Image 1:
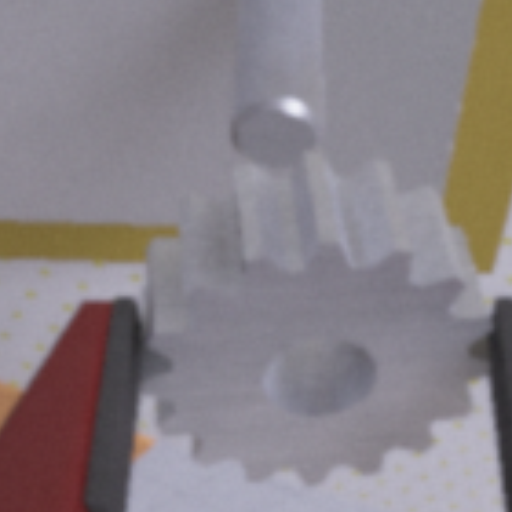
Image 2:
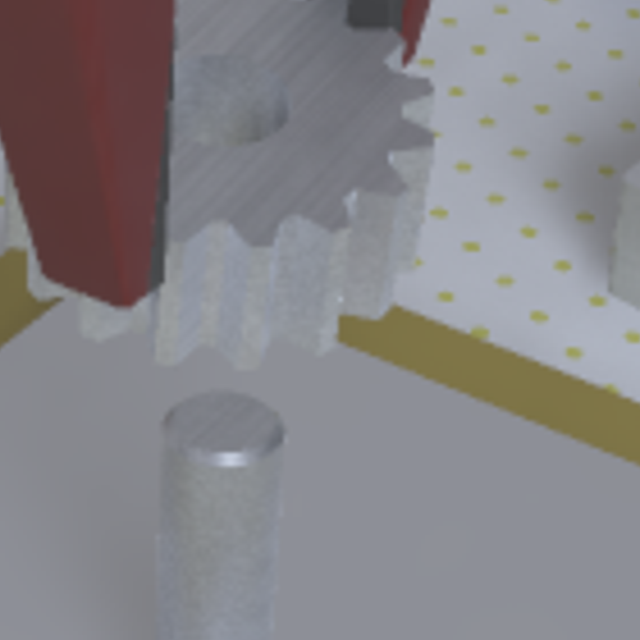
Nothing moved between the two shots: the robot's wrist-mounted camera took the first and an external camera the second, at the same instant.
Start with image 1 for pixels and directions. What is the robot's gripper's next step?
Tilt the gripped part's rear end 6° to the left and 7° away from the viewer, pivoting on its leading end. Move the gripped part 3.5 mm to the left. Then guide it straight on.
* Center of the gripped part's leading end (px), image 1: (305, 286)
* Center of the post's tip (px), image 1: (276, 140)
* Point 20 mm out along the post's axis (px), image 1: (272, 268)
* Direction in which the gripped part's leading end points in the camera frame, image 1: [-0.12, -0.73, 0.68]
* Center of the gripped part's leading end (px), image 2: (210, 223)
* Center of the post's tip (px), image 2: (223, 421)
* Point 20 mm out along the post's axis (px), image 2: (232, 230)
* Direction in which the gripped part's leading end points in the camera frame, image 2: [-0.05, 0.63, 0.78]
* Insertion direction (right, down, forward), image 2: [-0.02, 0.74, 0.67]
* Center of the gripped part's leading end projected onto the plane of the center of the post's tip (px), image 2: (202, 441)
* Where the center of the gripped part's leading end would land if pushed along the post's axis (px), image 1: (306, 140)
